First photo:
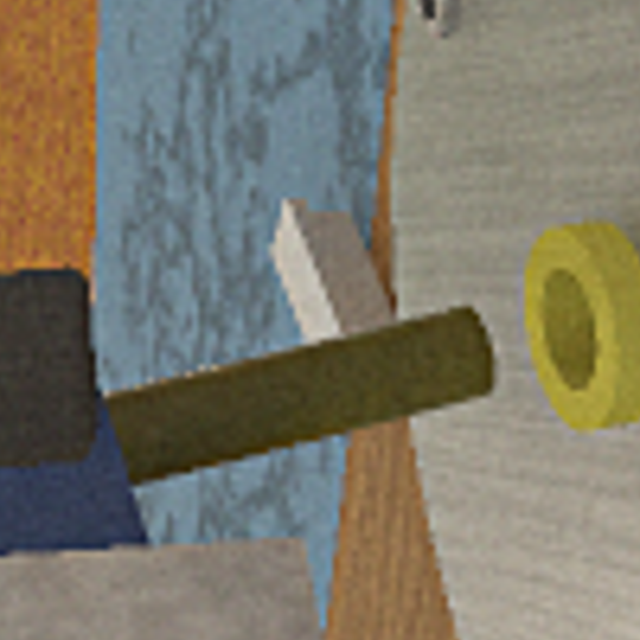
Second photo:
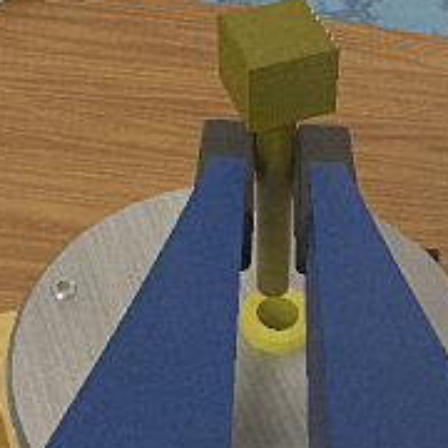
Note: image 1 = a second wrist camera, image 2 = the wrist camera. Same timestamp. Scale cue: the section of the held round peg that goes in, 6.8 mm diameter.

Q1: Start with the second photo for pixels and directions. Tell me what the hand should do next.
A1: Tilt the held round peg's back end 4.0° to the right, pivoting on its tip. Move the held round peg 1.8 mm to the right and 2.3 mm toward the viewer. Then guide it straight in.
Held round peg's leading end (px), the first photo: (475, 351)
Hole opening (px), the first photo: (568, 329)
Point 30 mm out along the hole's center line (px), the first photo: (174, 401)
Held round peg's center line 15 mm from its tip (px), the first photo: (282, 399)
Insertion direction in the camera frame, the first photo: [0.98, -0.16, 0.15]
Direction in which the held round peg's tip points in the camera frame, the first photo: [0.97, -0.22, 0.13]
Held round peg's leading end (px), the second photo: (272, 284)
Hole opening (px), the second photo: (277, 313)
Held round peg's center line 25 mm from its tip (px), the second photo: (274, 198)
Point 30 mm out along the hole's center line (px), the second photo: (292, 214)
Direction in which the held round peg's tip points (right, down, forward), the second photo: [0.04, 0.76, 0.65]
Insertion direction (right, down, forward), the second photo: [-0.03, 0.76, 0.65]
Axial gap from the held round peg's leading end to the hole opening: 6.2 mm
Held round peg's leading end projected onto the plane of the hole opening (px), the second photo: (270, 303)
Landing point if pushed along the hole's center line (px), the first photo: (552, 336)
